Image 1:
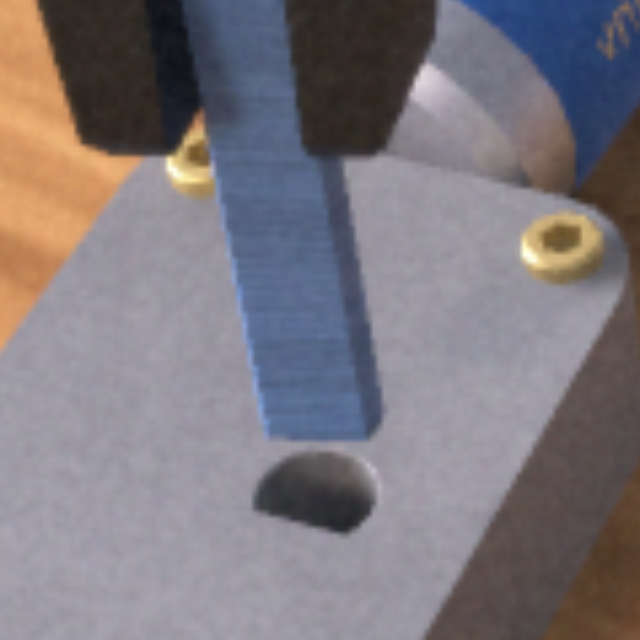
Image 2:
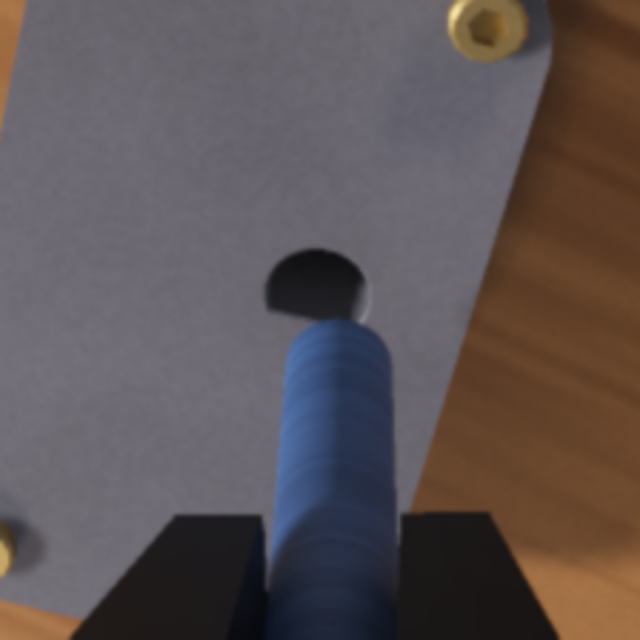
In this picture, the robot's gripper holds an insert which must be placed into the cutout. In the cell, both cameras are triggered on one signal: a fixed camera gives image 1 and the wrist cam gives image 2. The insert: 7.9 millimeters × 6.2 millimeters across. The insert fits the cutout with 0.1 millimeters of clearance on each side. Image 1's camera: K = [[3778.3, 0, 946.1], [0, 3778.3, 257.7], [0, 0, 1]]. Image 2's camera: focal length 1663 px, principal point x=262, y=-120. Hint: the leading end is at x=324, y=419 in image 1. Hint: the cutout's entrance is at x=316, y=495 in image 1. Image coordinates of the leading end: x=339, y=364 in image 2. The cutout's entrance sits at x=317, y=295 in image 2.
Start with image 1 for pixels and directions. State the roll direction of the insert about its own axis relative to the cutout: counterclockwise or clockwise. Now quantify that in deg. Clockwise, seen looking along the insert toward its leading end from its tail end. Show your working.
Across its leading end, its midline runs from x=264, y=417 to x=383, y=420
Matched to the cutout, that would run from x=270, y=405 to x=378, y=433
So it's rolled about 17° counterclockwise
Answer: counterclockwise, 17°

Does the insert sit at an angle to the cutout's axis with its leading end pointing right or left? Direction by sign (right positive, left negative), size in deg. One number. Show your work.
Leading end at x=324, y=419
30 mm back along its center line: x=260, y=69
If it were straight, that would be at x=251, y=83
The difference has a component of 11.1 px right
At about 16.8 px/mm, that's 11.1 / 16.8 = 0.7 mm
Its tail end leans asin(0.7 / 30) = 1° that way, so its leading end points left
Answer: -1

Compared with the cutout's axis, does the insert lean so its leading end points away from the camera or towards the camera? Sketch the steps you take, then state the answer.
If it were straight, the insert would be seen about 44° from end-on
It's seen about 46° from end-on
Its tail end leans 46 - 44 = 2° away from the camera, so its leading end points towards the camera
Answer: towards

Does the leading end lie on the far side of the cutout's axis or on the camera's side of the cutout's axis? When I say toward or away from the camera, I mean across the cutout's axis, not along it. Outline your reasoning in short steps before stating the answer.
Image 1: leading end at x=324, y=419, cutout at x=316, y=495
Image 2: leading end at x=339, y=364, cutout at x=317, y=295
Let g be the gap along the axis, d the offset away from image 1's camera, and s the offset to the right in image 1
s ≈ 1.5 mm
In image 1 it looks 4.8 mm out along the axis: 0.68 g + 0.74 d = 4.8
In image 2 it looks 4.9 mm out along the axis: 0.53 g - 0.77 d - 0.35 s = 4.9
Solving: g = 8.4 mm, d = -1.3 mm
Answer: camera's side
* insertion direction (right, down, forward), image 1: [0.03, 0.70, 0.71]
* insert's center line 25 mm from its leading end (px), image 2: x=333, y=589
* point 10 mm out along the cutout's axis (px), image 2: x=313, y=368
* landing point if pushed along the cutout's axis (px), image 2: x=341, y=302
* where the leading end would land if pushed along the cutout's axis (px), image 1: x=342, y=503

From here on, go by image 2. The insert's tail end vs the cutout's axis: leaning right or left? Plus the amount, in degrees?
0°
